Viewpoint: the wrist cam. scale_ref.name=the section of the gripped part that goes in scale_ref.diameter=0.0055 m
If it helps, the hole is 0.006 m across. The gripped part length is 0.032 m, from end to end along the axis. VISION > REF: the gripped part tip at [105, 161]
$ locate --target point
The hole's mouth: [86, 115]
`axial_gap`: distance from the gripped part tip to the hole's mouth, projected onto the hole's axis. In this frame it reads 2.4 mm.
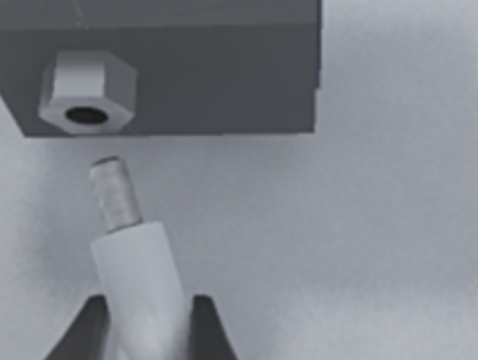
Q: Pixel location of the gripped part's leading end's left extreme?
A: [92, 164]

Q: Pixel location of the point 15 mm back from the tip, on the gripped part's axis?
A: [134, 261]

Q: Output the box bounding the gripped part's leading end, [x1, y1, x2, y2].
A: [92, 156, 118, 166]

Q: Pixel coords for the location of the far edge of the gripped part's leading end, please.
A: [104, 164]

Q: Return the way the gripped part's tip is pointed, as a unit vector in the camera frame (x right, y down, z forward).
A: [-0.29, -0.94, 0.19]

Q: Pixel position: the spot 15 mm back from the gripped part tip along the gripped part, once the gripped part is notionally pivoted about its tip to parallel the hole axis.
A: [98, 261]

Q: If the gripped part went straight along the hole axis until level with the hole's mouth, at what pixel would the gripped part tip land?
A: [106, 145]

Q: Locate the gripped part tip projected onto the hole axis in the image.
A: [85, 131]

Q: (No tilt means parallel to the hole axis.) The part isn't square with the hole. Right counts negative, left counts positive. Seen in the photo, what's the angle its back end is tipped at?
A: -20°

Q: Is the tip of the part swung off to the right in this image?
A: No.

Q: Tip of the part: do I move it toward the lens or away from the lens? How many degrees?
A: Away from the lens, 9°

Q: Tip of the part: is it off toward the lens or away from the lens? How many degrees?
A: Toward the lens, 9°

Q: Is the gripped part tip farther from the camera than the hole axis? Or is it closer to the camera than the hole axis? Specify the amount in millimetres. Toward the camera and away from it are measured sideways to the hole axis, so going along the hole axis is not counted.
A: 9.4 mm farther

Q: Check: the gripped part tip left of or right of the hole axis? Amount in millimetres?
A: 3.0 mm right
